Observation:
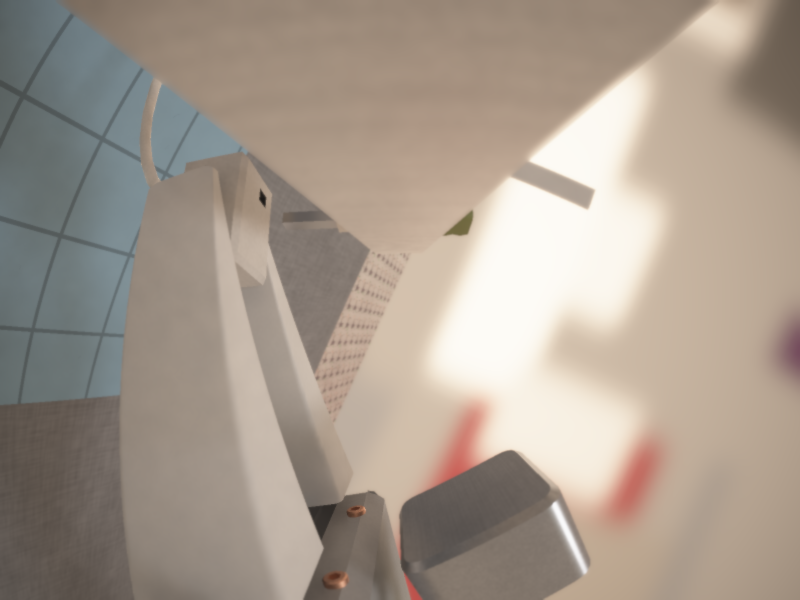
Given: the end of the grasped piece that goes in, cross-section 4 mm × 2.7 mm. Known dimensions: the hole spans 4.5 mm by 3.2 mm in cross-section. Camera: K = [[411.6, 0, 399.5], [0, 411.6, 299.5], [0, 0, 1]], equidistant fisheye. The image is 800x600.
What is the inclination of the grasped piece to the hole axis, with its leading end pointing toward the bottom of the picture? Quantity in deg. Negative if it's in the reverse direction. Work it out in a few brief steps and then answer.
Leading end at [284, 221]
30 mm back along its center line: [413, 217]
If it were straight, that would be at [413, 209]
The difference has a component of 7.8 px toward the bottom of the picture
At about 4.38 px/mm, that's 7.8 / 4.38 = 1.8 mm
Its tail end leans asin(1.8 / 30) = 3° that way, so its leading end points toward the top of the picture
Answer: -3
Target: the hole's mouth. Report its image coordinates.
[262, 198]
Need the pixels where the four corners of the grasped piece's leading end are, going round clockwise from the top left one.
[283, 212], [287, 220], [286, 230], [282, 222]
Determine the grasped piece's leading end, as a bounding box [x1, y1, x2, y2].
[282, 212, 287, 230]
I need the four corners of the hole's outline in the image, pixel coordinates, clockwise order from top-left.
[260, 188], [266, 197], [265, 208], [258, 199]
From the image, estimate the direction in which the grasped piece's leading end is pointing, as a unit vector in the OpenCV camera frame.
[-1.00, 0.02, 0.00]
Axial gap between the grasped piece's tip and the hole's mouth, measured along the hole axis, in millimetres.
5.2 mm
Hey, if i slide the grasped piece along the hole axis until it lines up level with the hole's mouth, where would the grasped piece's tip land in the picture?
[264, 223]
